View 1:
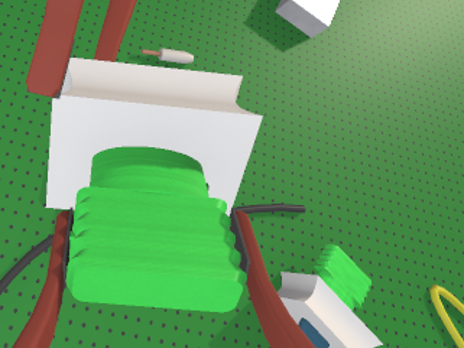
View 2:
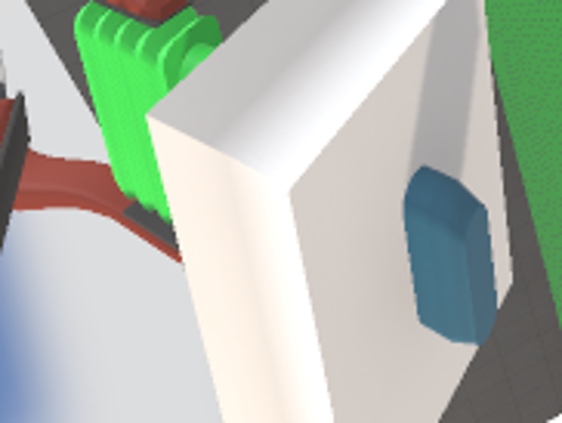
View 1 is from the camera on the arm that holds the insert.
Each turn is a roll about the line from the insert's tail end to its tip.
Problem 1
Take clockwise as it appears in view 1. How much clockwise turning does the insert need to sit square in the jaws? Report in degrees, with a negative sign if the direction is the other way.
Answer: -7
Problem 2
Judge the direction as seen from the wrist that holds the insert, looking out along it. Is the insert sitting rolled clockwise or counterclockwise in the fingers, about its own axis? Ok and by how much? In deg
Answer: clockwise, 7°
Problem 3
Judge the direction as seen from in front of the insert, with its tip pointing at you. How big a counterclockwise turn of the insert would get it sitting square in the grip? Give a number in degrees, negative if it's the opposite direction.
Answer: -7
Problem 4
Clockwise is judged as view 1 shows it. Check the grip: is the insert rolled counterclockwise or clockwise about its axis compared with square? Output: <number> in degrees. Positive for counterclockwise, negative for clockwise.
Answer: -7
